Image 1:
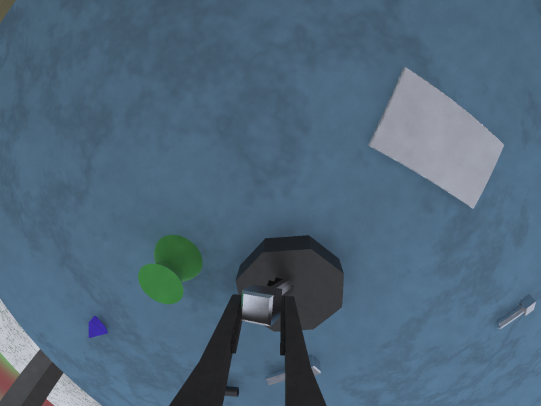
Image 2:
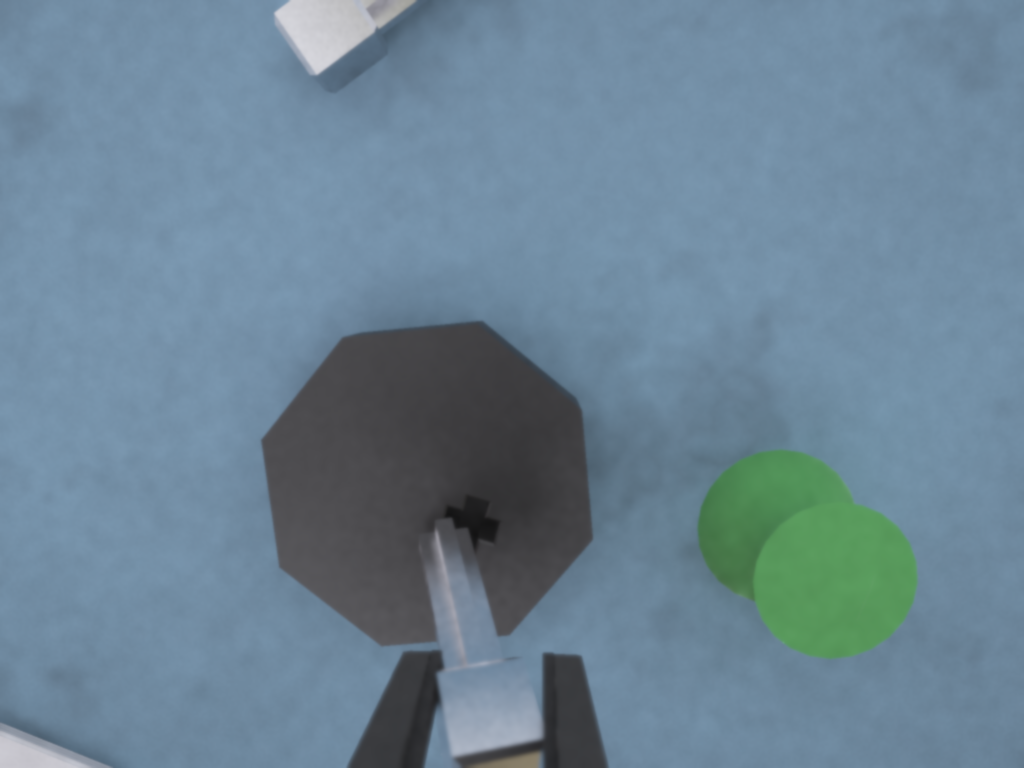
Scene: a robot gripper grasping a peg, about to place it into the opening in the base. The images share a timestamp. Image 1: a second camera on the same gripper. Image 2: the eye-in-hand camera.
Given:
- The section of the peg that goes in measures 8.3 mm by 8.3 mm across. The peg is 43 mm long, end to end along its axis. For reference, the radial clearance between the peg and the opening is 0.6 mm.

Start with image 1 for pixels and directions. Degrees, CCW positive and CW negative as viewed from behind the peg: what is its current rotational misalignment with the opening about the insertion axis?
17°
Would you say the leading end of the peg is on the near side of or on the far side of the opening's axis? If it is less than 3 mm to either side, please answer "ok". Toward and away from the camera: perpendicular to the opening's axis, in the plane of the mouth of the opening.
ok
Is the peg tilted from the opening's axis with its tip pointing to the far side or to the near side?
far side
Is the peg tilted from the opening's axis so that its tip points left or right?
right
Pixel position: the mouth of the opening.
x=277, y=286
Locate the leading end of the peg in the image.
x=286, y=286
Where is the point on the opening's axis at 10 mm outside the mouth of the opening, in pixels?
x=276, y=298
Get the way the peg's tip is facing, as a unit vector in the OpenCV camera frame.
[0.30, 0.12, 0.95]
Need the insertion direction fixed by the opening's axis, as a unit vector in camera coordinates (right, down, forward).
[0.06, -0.34, 0.94]
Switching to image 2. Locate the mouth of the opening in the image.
x=470, y=525
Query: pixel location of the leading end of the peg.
x=442, y=535
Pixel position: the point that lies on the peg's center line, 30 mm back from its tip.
x=478, y=689
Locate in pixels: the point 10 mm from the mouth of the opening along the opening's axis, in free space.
x=465, y=545
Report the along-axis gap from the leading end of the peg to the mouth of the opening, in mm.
2.1 mm
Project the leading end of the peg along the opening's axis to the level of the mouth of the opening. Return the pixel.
x=444, y=531
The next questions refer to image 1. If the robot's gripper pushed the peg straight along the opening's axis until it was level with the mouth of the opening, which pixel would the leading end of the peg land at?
x=286, y=284
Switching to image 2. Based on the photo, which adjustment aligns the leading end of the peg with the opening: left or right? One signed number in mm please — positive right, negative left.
4.1
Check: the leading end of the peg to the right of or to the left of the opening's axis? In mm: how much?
left, 4.1 mm
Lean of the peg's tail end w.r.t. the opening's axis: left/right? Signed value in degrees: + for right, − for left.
21
